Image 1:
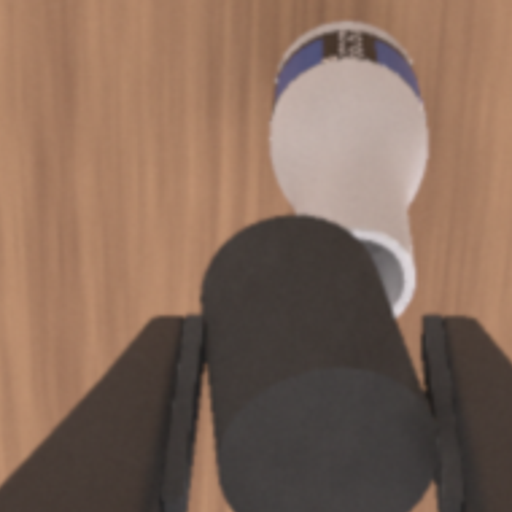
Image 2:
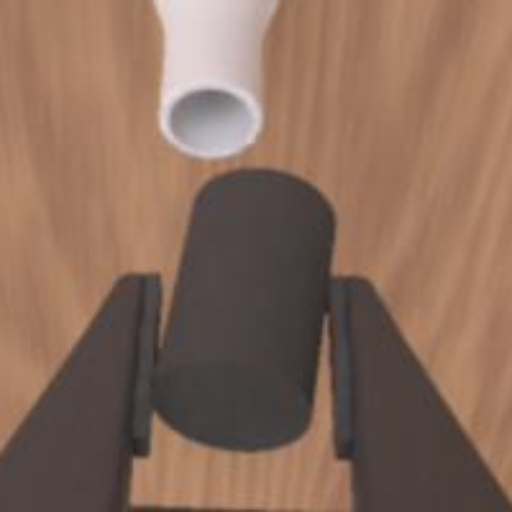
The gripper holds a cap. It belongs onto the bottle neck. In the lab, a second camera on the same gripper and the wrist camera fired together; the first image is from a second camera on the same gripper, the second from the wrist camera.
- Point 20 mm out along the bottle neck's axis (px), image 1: [360, 380]
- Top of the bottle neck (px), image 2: [210, 121]
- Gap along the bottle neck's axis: 12.4 mm
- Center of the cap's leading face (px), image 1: [290, 294]
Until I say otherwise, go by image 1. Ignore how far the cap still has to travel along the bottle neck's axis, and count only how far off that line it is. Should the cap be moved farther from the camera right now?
Yes
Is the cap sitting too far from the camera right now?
No
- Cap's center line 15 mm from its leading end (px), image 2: [248, 307]
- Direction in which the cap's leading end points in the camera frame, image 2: [0.15, -0.78, 0.61]
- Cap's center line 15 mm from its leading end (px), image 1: [307, 370]
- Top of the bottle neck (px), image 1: [355, 281]
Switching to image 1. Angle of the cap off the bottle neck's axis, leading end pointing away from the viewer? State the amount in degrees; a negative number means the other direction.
2
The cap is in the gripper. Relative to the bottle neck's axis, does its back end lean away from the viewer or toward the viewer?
Toward
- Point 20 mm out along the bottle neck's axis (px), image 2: [206, 229]
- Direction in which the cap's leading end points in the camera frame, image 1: [-0.10, -0.30, 0.95]
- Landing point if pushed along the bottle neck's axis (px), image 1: [292, 238]
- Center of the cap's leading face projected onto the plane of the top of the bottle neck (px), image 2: [263, 152]
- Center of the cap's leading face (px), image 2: [264, 217]
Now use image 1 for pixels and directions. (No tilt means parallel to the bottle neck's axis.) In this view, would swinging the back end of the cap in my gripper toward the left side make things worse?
No
